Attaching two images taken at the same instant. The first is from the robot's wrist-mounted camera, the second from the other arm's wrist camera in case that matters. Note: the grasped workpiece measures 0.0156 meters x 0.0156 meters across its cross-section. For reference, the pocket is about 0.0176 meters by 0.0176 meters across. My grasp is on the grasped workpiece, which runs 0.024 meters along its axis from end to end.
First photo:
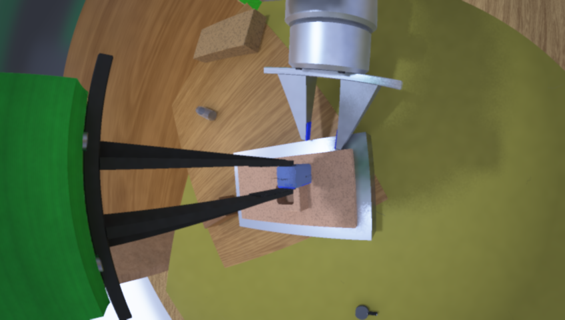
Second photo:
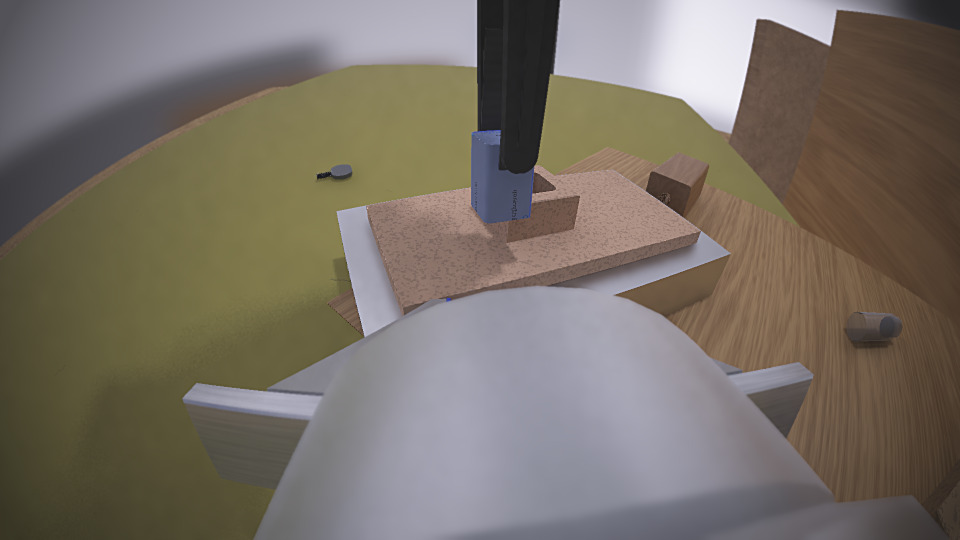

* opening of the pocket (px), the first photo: (284, 194)
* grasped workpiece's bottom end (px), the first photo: (302, 173)
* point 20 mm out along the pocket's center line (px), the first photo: (270, 198)
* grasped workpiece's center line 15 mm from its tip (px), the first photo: (292, 175)
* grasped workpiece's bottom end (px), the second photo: (500, 210)
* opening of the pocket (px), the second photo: (527, 182)
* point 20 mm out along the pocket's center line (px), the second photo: (532, 132)
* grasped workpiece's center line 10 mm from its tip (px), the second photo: (501, 181)
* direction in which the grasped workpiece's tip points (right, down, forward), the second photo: [-0.01, 0.82, 0.57]
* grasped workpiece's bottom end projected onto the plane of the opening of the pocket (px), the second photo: (500, 212)
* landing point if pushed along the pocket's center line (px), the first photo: (303, 173)
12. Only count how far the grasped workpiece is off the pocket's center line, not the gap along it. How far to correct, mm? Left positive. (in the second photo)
-8.4 mm
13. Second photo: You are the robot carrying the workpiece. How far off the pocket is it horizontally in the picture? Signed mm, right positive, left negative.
-8.4 mm
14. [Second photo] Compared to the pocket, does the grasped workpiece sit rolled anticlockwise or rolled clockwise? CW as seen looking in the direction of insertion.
clockwise
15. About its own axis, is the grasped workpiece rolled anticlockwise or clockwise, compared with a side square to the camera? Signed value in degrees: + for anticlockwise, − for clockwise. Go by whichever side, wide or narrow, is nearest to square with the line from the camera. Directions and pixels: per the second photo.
22
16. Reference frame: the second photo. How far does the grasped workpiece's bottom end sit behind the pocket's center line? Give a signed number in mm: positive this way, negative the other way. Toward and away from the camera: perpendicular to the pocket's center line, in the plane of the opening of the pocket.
-24.6
